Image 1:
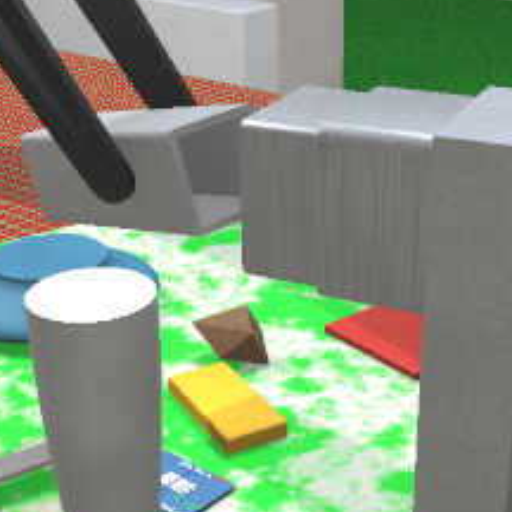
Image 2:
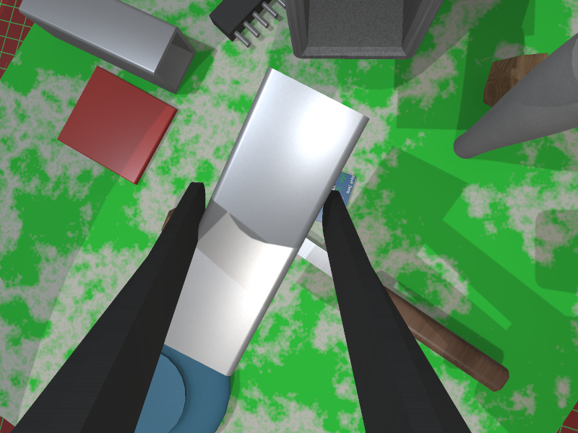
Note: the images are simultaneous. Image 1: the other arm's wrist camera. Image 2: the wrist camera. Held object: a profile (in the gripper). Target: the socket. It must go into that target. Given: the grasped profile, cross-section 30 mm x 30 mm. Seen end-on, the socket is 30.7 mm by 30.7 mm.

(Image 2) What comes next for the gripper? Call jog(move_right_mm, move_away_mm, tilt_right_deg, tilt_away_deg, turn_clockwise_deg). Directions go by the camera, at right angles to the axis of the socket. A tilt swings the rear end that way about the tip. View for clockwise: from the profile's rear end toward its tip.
jog(9.9, -3.2, 25, -15, -2)
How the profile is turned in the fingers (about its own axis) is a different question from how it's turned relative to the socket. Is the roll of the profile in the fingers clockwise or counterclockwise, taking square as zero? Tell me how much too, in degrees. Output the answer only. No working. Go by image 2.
11° counterclockwise
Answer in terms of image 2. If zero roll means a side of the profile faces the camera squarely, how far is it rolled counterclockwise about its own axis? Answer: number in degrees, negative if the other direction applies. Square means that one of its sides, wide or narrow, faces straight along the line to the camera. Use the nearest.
4
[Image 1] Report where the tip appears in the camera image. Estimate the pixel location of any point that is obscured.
(226, 169)
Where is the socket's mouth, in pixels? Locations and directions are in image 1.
(275, 177)
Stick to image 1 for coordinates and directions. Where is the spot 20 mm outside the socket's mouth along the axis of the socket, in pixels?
(206, 167)
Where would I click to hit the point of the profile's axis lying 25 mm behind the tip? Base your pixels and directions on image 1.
(176, 168)
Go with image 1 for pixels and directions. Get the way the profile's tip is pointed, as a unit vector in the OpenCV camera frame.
[0.66, 0.10, -0.75]
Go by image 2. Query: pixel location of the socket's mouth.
(358, 27)
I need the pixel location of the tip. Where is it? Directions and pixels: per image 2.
(320, 97)
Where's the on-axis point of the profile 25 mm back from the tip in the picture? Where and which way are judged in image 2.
(284, 172)
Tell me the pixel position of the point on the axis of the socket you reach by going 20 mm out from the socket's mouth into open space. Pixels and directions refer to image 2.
(354, 96)
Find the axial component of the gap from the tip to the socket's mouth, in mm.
19
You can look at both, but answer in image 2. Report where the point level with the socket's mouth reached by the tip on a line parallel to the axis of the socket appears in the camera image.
(323, 33)
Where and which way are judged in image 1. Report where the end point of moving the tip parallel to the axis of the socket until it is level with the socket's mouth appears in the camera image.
(290, 178)
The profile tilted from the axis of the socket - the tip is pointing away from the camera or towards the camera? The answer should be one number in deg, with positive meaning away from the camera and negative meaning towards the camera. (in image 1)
-29
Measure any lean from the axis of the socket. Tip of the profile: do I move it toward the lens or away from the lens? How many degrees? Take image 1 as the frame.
Away from the lens, 29°
